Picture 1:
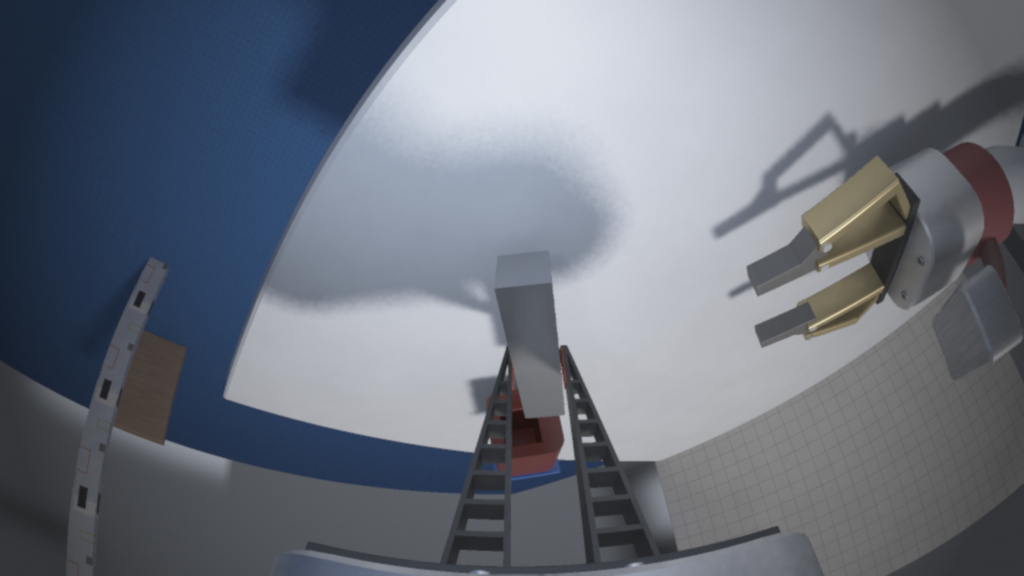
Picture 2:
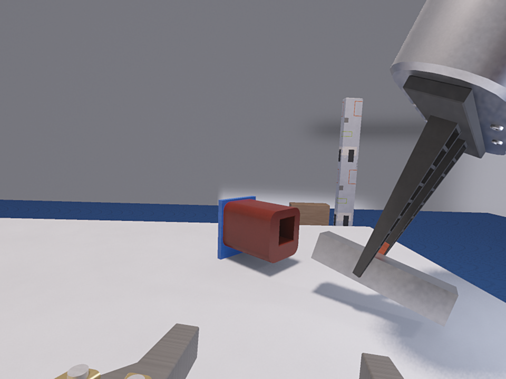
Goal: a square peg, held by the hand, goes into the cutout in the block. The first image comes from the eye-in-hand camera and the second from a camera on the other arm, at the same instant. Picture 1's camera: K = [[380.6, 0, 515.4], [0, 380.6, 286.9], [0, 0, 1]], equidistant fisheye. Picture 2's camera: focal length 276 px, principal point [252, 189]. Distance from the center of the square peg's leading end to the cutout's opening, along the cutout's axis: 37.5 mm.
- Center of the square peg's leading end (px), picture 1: [544, 400]
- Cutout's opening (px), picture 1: [520, 426]
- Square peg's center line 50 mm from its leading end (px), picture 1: [533, 331]
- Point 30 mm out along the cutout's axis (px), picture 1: [521, 408]
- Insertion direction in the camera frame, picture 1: [0.00, 0.63, 0.78]
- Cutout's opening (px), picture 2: [287, 230]
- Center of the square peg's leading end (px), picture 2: [320, 243]
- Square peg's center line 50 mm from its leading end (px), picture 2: [391, 278]
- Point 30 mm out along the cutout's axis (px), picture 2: [318, 238]
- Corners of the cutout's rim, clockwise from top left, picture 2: [280, 219], [295, 216], [294, 240], [279, 245]
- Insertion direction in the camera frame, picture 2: [-0.73, -0.11, 0.67]
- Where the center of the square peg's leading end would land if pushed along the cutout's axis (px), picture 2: [279, 232]
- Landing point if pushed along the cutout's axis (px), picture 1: [540, 423]
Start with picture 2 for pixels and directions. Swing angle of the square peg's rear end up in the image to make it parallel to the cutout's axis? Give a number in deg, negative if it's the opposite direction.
10
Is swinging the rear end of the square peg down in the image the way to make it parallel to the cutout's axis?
No
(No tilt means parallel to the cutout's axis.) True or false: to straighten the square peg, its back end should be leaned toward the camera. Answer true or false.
true
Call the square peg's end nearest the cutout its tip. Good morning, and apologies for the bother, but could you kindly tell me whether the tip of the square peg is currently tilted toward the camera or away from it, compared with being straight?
Toward
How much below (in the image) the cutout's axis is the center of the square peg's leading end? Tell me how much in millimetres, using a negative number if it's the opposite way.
3.7
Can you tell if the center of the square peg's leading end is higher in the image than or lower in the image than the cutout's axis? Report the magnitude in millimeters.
Lower, 3.7 mm
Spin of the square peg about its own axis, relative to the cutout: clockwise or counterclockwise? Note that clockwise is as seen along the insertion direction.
Clockwise
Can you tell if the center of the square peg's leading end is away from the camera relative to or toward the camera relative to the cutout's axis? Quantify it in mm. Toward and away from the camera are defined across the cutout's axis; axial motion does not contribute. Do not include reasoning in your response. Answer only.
Toward, 11.0 mm
